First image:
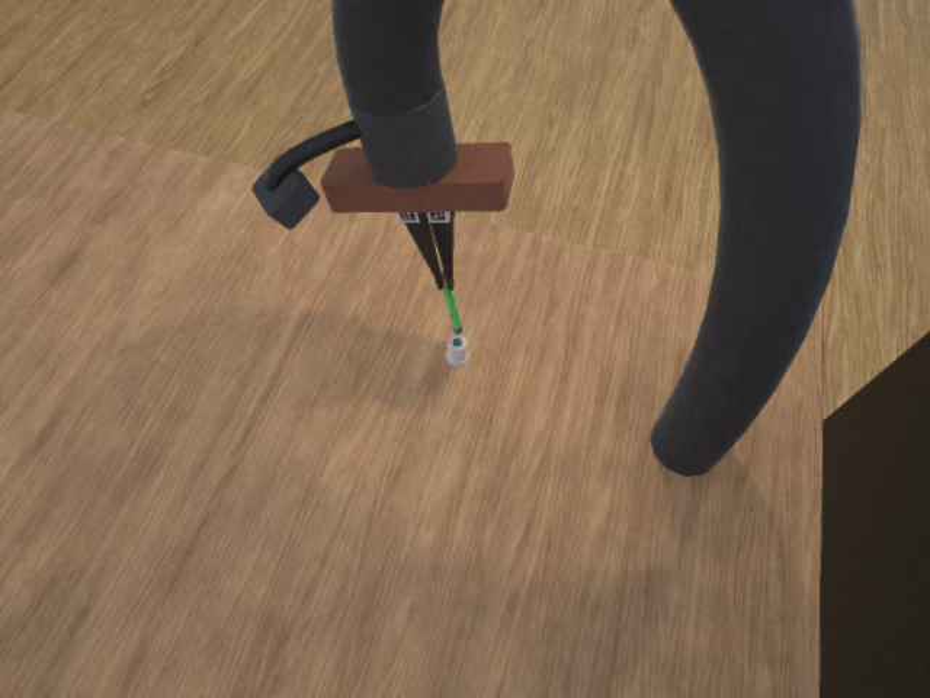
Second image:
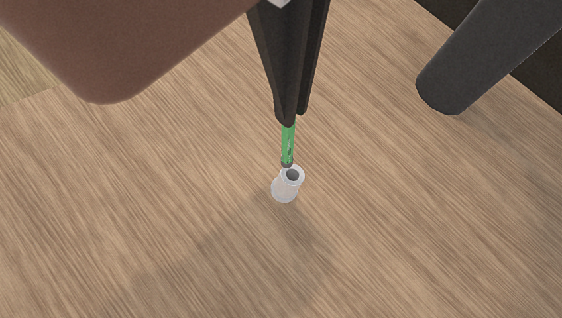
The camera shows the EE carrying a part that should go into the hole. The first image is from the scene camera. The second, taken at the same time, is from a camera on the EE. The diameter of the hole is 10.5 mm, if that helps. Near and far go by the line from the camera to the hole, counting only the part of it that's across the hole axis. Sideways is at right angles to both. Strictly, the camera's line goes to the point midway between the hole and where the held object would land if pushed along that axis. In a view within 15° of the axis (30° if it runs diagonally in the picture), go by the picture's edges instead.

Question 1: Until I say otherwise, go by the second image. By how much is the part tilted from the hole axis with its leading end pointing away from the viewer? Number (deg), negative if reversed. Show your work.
Leading end at [286, 163]
50 mm back along its center line: [288, 129]
If it were straight, that would be at [306, 125]
The difference has a component of 10.6 px toward the viewer
At about 1.28 px/mm, that's 10.6 / 1.28 = 8.3 mm
Its top leans asin(8.3 / 50) = 10° that way, so its leading end points away from the viewer
Answer: 10
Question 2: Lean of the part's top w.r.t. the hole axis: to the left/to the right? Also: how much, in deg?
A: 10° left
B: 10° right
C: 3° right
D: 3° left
A
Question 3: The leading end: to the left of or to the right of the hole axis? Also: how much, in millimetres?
8.2 mm left
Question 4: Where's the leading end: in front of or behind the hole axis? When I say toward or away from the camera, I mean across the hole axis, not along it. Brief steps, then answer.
The second image: leading end at [286, 163], hole at [292, 174]
The first image: leading end at [458, 331], hole at [457, 342]
Let g be the gap along the axis, d the offset away from the second image's camera, and s the offset to the right in the second image
s ≈ -8.2 mm
In the second image it looks 4.8 mm out along the axis: 0.51 g + 0.86 d + 0.03 s = 4.8
In the first image it looks 0.9 mm across the axis (right is positive): 1.0 d + 0.07 s = 0.9
Solving: g = 7.4 mm, d = 1.5 mm
Answer: Behind
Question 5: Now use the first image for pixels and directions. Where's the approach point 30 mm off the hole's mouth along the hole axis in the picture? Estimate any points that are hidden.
[457, 326]
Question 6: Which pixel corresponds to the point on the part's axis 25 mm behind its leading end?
[454, 315]
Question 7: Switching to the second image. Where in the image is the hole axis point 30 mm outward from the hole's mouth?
[304, 155]
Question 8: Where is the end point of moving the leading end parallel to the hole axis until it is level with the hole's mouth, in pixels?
[284, 167]
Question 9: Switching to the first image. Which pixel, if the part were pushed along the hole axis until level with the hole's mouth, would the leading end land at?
[458, 335]
